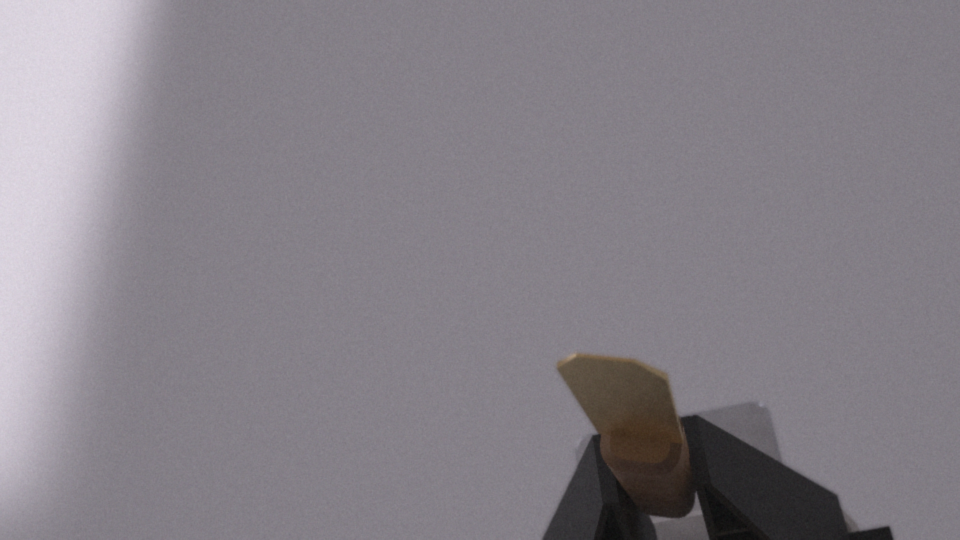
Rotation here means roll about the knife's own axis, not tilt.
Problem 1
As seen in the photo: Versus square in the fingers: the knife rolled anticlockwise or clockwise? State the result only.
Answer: Clockwise
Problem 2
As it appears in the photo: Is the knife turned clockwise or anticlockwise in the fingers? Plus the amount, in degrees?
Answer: 18° clockwise
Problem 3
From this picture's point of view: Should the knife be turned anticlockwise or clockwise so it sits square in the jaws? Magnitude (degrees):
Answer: 18° anticlockwise
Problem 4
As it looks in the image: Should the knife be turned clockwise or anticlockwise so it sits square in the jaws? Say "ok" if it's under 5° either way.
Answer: Anticlockwise
